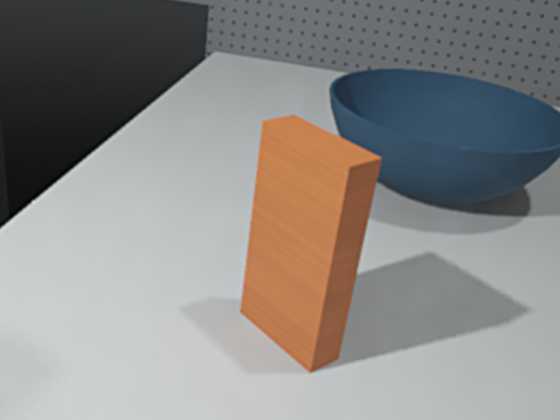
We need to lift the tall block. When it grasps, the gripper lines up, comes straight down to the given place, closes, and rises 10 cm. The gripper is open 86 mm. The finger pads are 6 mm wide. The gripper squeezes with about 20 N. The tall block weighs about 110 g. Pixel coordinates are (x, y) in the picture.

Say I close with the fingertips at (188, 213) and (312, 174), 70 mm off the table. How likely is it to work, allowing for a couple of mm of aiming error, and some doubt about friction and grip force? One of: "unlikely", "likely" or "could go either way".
could go either way
